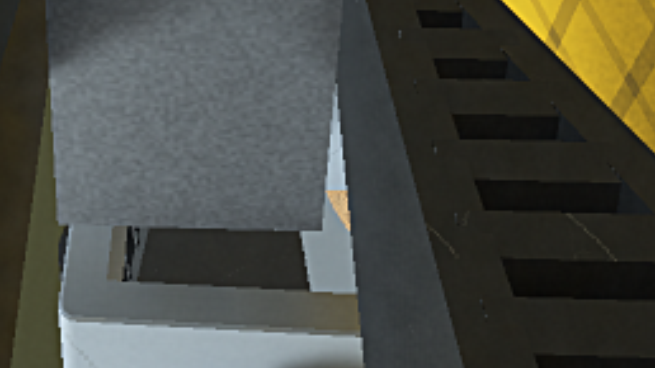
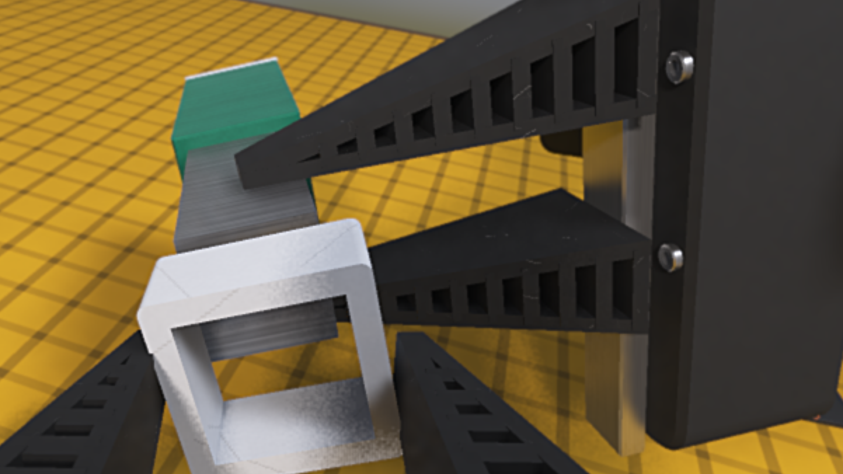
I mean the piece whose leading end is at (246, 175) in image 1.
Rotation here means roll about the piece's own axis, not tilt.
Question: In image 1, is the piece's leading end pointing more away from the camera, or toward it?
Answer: toward
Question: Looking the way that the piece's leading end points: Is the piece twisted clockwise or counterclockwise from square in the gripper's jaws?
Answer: counterclockwise
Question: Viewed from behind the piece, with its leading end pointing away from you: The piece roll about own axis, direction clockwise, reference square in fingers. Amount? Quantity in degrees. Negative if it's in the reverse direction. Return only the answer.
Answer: -13
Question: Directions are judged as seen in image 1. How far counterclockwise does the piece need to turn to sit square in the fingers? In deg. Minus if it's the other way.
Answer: 13
